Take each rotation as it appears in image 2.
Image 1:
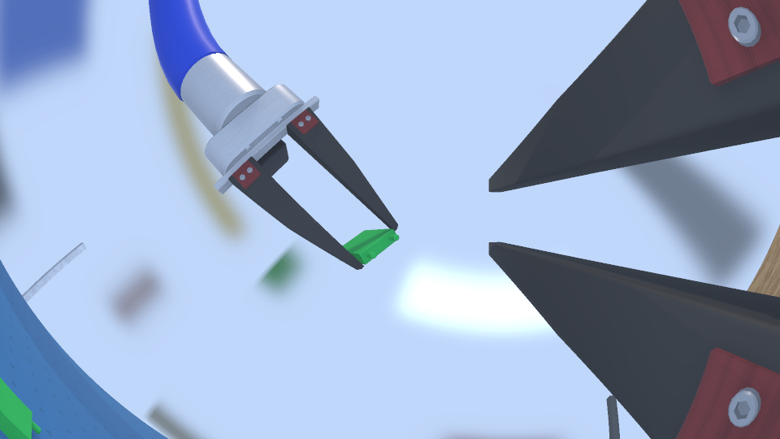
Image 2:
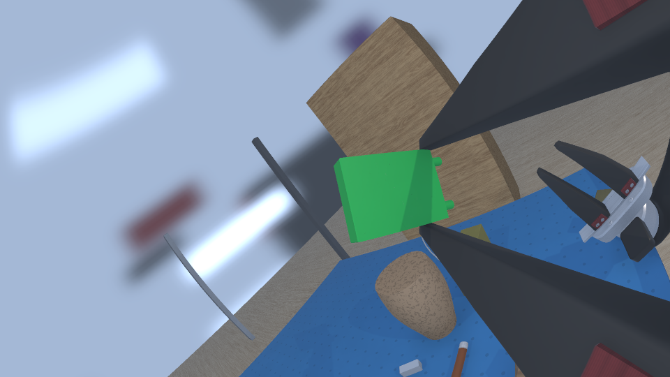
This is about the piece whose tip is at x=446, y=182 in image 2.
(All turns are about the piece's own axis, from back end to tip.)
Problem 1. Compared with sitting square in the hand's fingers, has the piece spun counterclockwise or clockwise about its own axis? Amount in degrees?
Counterclockwise, 14 deg
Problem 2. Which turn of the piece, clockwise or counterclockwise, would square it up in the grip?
Clockwise
